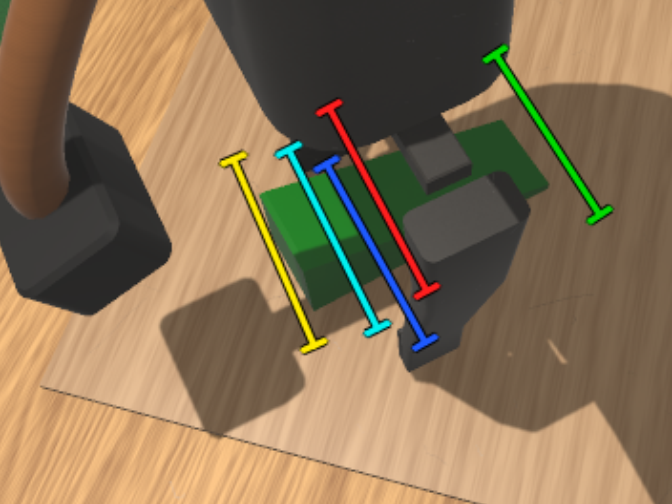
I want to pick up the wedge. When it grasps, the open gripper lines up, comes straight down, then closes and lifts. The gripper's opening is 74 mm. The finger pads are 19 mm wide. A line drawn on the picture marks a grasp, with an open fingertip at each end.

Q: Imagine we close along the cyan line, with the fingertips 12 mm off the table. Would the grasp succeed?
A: Yes.
